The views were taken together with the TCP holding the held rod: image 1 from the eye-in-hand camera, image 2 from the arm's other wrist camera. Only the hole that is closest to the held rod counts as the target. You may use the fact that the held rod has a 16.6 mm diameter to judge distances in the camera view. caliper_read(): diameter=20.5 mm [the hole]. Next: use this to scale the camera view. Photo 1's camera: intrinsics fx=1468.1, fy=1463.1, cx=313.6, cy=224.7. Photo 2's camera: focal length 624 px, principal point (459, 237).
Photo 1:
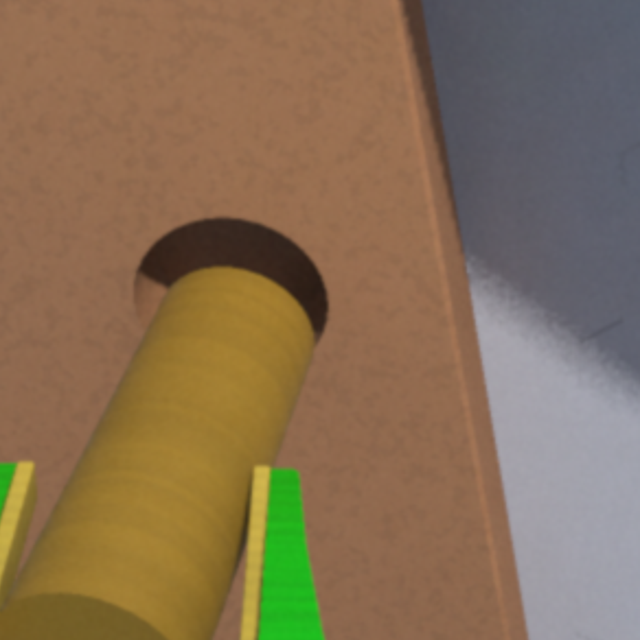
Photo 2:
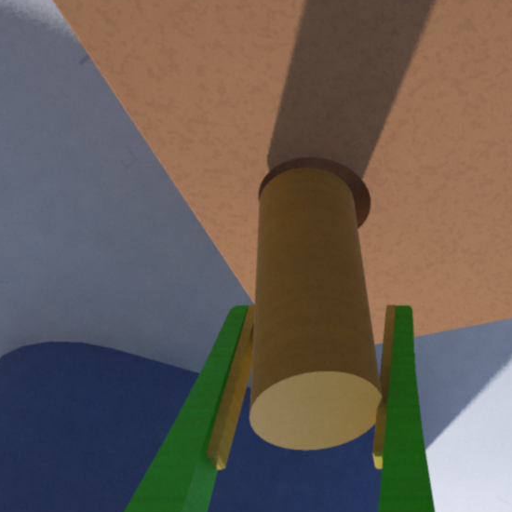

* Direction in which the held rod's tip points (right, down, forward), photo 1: [0.21, -0.53, 0.82]
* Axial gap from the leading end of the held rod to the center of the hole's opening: 0.32 cm
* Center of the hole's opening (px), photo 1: (230, 302)
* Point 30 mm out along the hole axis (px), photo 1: (182, 492)
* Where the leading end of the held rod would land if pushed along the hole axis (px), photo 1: (239, 317)
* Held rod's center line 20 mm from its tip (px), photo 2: (311, 283)

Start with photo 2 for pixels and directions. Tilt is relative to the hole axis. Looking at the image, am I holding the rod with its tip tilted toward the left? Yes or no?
Yes

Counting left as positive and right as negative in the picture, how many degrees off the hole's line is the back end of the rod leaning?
-6°
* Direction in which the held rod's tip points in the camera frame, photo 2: [-0.21, -0.64, 0.74]
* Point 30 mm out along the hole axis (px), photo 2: (299, 329)
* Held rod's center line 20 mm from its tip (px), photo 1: (178, 464)
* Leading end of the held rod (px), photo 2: (307, 206)

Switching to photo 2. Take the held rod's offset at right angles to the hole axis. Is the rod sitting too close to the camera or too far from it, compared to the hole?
Too close

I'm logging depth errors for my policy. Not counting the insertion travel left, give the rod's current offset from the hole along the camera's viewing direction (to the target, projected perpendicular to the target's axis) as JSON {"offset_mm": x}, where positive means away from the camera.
{"offset_mm": -1.5}

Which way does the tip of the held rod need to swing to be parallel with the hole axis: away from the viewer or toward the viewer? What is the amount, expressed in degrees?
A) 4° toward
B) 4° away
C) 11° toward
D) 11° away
A

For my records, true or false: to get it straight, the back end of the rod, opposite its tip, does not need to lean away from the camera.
False

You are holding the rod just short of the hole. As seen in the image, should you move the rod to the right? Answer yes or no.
Yes

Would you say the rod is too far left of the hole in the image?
Yes
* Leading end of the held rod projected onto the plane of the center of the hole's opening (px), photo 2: (309, 194)
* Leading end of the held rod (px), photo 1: (235, 334)
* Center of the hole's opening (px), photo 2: (315, 202)

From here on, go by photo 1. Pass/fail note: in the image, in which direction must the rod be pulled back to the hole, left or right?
Left

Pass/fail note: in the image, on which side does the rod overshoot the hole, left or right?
Right
